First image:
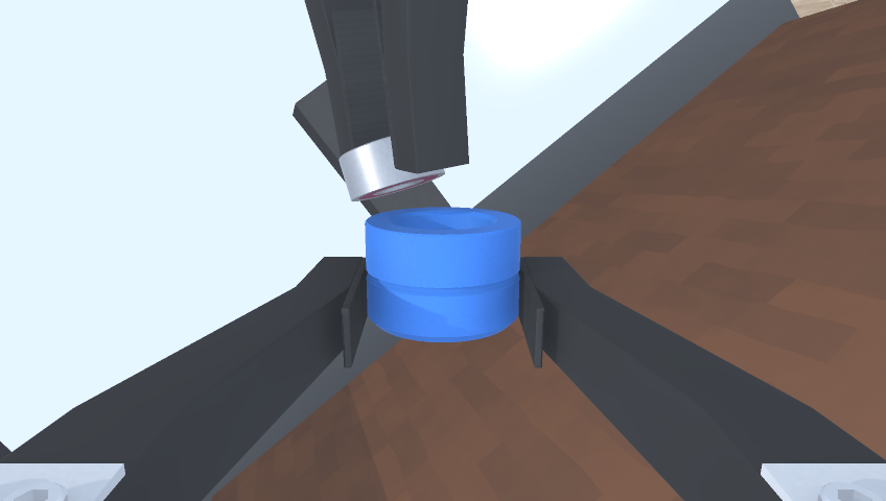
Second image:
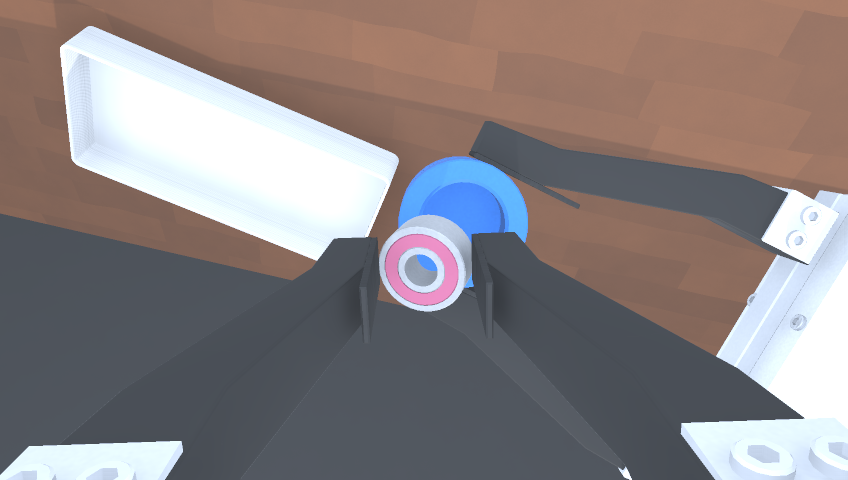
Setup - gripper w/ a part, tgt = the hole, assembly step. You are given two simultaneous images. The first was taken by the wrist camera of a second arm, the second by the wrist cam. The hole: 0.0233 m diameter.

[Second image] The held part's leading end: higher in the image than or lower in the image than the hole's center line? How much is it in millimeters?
Lower, 7.4 mm
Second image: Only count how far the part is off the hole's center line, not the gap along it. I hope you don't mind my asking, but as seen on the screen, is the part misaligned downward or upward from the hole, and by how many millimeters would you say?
Downward, 7.4 mm
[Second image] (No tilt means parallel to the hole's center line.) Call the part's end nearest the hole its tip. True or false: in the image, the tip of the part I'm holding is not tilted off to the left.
True
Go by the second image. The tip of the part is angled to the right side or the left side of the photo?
It is angled to the right side.
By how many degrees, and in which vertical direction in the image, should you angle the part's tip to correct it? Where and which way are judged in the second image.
10° down
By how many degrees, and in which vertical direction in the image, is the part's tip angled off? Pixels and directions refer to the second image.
10° up
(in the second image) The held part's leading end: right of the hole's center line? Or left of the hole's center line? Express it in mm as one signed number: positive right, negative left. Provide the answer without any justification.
-8.7
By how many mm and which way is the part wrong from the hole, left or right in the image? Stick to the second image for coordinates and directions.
8.7 mm left
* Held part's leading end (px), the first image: (398, 187)
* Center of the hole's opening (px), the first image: (443, 219)
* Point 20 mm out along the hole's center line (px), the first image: (443, 131)
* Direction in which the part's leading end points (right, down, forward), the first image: [0.29, 0.96, 0.03]
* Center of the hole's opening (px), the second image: (463, 224)
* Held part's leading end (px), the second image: (432, 255)
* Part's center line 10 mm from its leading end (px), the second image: (421, 270)
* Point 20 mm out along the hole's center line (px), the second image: (469, 236)
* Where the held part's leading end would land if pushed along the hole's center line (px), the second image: (431, 251)
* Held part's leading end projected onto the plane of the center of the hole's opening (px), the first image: (399, 215)
